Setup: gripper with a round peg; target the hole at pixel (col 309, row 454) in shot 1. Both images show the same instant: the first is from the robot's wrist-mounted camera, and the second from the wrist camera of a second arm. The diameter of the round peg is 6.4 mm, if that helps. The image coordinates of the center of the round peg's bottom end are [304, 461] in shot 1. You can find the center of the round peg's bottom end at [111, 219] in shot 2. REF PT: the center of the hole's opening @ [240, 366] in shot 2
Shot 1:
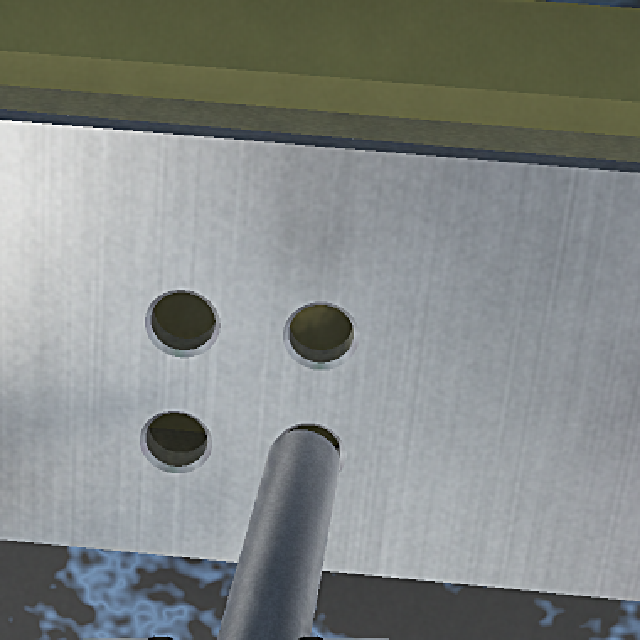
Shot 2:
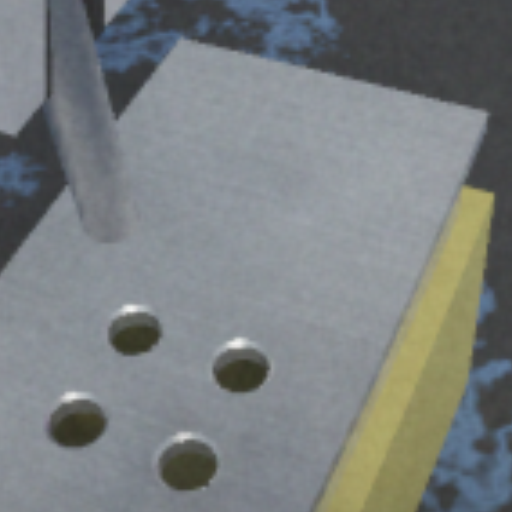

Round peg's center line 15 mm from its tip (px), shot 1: [278, 572]
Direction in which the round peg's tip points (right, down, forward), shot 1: [0.18, -0.35, 0.92]
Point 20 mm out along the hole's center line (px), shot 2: [229, 253]
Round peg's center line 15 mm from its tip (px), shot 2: [82, 126]
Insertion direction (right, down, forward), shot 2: [0.06, 0.74, 0.67]
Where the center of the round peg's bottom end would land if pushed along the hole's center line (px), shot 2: [136, 340]
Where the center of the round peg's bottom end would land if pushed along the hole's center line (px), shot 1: [306, 344]
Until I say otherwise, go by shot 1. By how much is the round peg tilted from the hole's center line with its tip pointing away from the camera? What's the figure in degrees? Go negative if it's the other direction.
0
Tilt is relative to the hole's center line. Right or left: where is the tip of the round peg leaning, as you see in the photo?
right
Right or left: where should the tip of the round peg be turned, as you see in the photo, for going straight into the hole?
left
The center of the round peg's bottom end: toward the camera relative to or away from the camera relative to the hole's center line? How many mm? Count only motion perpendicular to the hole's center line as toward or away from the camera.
Toward, 13.4 mm
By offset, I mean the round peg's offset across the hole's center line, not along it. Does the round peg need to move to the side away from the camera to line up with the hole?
Yes
